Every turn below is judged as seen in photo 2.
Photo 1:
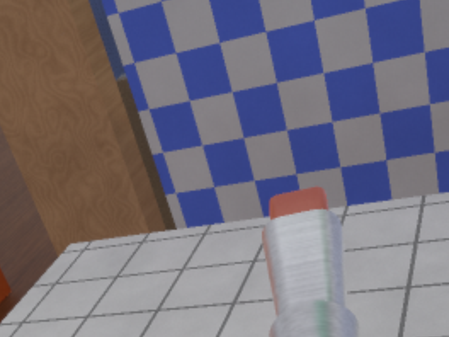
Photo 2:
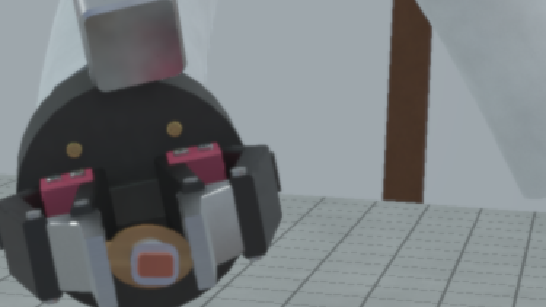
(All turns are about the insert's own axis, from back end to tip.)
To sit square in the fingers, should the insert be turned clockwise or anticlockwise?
anticlockwise
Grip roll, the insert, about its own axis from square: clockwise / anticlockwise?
clockwise
